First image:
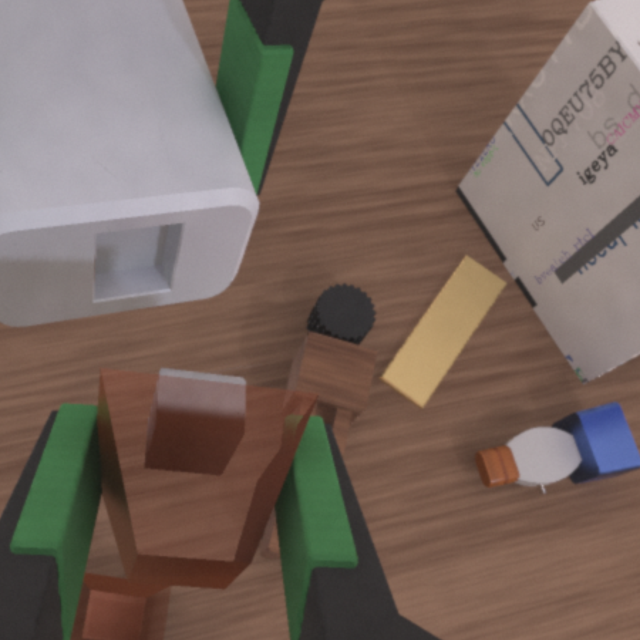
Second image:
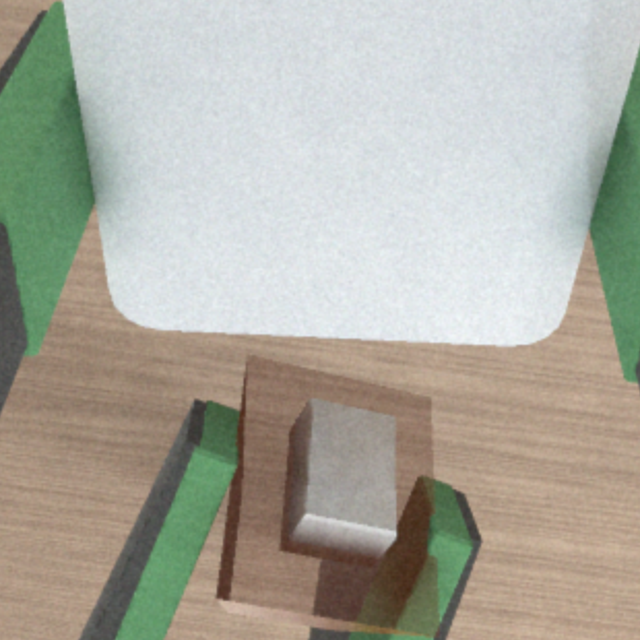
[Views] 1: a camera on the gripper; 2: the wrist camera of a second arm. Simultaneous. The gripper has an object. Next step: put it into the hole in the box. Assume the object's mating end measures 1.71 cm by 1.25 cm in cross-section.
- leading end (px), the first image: [193, 397]
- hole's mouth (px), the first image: [136, 265]
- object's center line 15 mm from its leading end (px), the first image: [189, 489]
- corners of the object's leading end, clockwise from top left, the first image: [161, 367], [243, 377], [221, 423], [150, 415]
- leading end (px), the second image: [353, 462]
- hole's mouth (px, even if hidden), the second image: [366, 243]
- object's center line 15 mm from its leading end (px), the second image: [314, 517]
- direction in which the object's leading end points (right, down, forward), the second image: [0.40, -0.72, -0.57]
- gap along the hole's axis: 31.8 mm
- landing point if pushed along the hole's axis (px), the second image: [367, 306]
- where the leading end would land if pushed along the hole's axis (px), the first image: [142, 231]

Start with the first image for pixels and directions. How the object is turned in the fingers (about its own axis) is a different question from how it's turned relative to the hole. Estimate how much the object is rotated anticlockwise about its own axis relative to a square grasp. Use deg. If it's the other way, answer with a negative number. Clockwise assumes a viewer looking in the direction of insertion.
-7.7

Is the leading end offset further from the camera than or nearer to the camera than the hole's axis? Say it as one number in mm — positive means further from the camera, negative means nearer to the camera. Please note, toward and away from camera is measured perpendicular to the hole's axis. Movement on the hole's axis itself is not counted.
-8.8

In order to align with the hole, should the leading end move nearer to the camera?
no

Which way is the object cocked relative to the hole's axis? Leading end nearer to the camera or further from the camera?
further

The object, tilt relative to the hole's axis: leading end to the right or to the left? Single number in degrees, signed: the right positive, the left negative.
17.8

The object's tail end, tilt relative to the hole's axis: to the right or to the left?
left

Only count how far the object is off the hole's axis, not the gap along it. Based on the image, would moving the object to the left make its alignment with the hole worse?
No

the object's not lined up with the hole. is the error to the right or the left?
to the right
